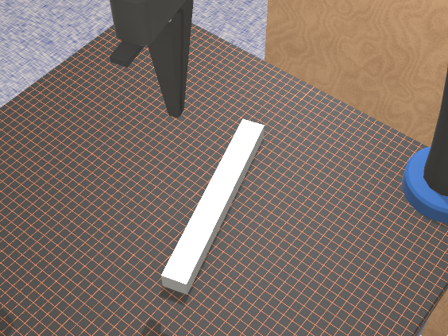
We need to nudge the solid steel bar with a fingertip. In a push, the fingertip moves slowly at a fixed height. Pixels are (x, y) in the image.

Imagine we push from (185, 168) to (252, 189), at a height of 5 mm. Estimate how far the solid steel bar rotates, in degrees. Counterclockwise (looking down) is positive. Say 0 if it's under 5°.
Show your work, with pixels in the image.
In the image, it goes mostly right.
The center of mass is at (217, 199).
The push's line passes above the center of mass.
Pushing right, above the center of mass, turns it clockwise.
Answer: -23
